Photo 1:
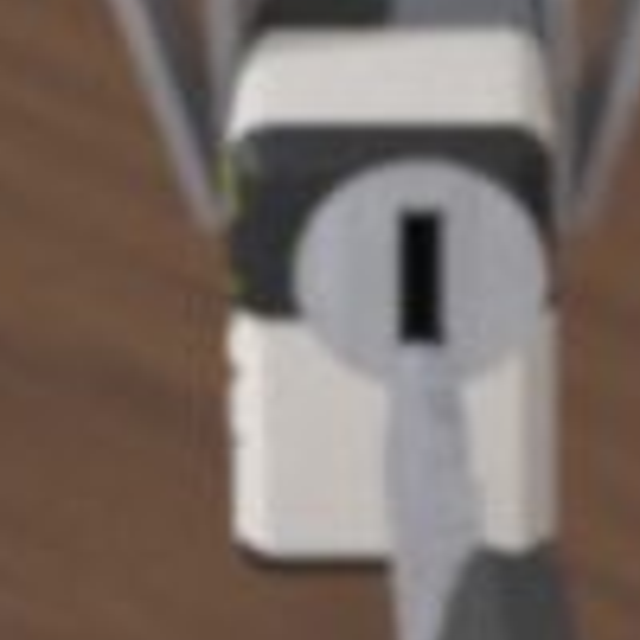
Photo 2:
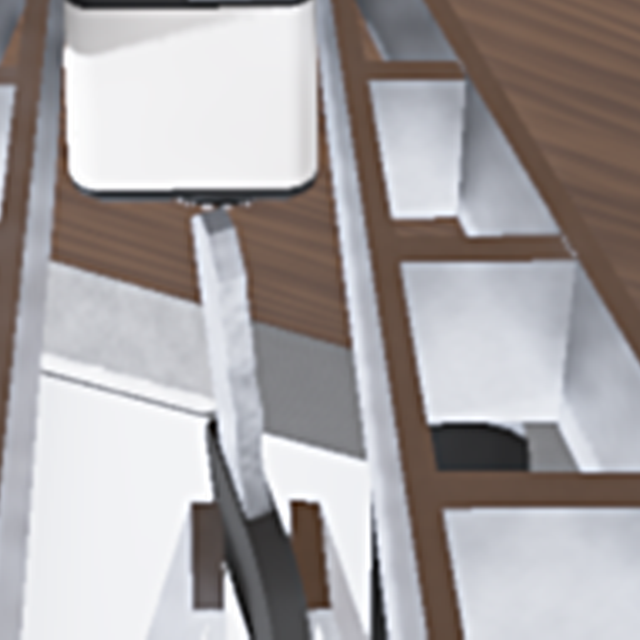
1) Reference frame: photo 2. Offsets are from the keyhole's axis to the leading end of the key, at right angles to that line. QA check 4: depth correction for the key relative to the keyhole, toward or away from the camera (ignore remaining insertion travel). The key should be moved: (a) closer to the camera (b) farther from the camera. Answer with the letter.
a

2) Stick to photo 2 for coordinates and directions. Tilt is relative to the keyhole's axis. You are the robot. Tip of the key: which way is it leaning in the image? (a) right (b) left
b

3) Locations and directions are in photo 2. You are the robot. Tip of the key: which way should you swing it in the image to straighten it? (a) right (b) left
a

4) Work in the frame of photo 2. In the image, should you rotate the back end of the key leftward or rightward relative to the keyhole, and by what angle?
Leftward, 5°

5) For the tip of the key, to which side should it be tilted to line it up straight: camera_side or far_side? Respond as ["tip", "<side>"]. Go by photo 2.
["tip", "far_side"]
